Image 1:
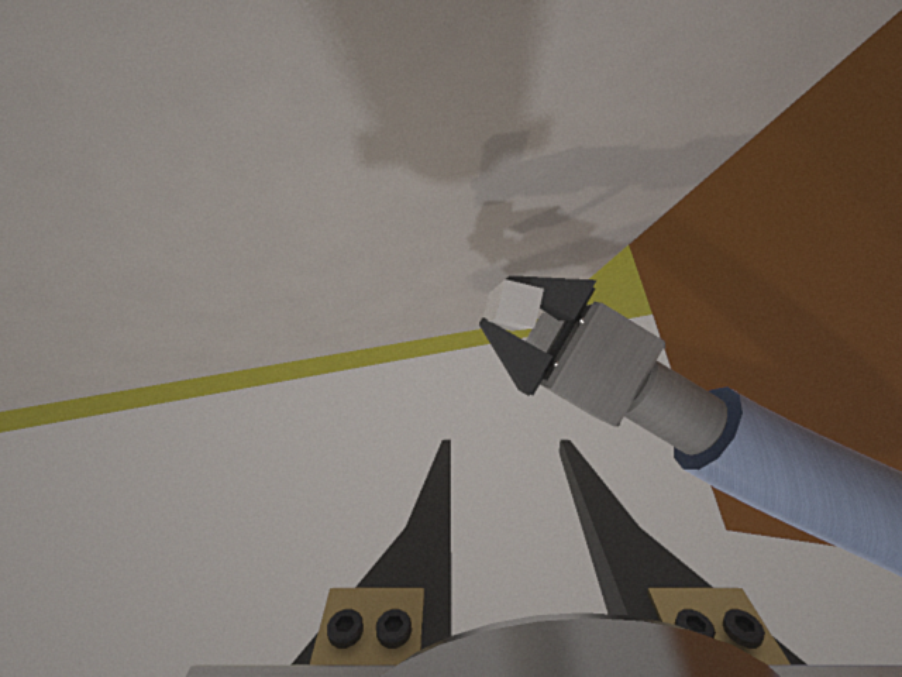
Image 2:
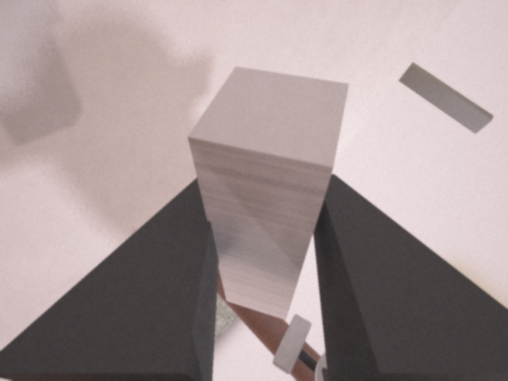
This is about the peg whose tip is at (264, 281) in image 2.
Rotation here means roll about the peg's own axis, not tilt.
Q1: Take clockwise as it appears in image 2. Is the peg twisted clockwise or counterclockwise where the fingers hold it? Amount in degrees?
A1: 17.3° clockwise
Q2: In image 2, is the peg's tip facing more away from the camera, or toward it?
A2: away
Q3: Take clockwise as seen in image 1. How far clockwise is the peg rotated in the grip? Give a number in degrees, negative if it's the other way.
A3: -17.3
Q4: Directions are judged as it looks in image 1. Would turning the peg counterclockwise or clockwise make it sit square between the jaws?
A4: clockwise
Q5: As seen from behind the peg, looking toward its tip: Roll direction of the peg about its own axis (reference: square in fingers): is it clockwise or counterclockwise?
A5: clockwise
